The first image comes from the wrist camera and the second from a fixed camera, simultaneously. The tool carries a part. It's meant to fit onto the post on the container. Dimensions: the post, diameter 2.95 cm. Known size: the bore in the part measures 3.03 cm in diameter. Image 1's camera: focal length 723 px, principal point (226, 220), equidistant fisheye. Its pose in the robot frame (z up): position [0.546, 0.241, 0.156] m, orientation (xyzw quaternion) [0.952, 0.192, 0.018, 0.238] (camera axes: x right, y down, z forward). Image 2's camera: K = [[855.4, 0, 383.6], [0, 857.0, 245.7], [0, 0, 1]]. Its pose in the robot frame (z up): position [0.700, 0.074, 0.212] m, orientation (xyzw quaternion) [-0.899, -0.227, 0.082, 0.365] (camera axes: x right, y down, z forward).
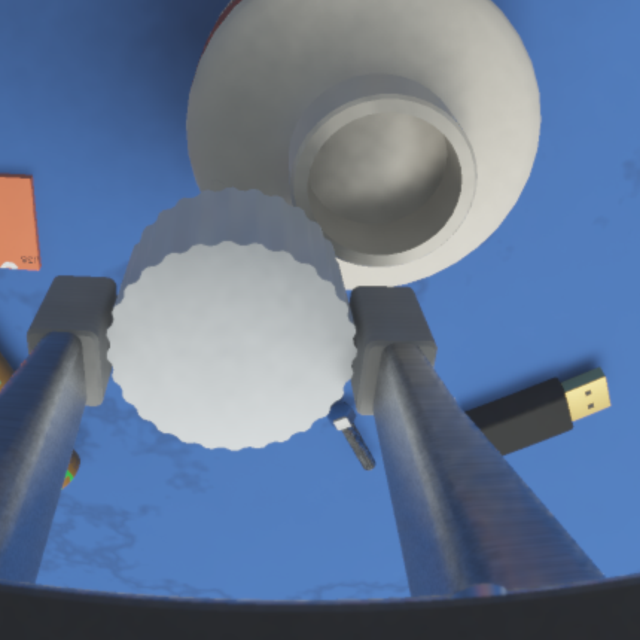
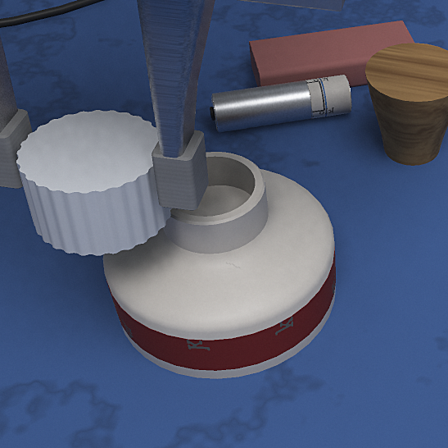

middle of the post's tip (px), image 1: (385, 187)
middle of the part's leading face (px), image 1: (233, 288)
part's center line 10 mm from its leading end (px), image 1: (232, 320)
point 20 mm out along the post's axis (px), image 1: (407, 252)
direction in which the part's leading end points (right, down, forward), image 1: [0.03, -0.39, 0.92]
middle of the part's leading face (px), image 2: (104, 210)
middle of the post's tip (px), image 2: (210, 185)
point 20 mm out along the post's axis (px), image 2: (200, 126)
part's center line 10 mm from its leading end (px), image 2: (97, 179)
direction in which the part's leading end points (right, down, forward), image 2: [-0.06, 0.74, 0.67]
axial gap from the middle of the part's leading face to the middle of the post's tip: 3.7 mm
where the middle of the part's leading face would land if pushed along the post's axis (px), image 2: (107, 220)
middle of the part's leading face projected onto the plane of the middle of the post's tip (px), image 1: (234, 275)
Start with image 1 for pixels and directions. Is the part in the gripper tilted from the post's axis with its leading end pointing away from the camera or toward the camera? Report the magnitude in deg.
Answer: 4 degrees away
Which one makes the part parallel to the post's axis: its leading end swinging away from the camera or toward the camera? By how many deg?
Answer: 4 degrees toward
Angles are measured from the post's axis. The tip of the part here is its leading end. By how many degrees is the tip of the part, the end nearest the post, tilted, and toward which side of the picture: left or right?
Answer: 2° to the left
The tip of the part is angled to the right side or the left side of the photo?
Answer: It is angled to the left side.
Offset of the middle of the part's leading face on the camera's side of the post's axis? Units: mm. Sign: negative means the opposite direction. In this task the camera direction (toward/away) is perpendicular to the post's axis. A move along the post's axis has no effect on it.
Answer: -13.5
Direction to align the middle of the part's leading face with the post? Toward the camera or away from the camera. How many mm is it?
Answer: 13.5 mm toward
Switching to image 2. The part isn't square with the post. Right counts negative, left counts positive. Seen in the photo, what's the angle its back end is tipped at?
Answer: -4°
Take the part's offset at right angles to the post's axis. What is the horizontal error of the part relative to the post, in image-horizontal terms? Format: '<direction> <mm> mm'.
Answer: left 27.9 mm
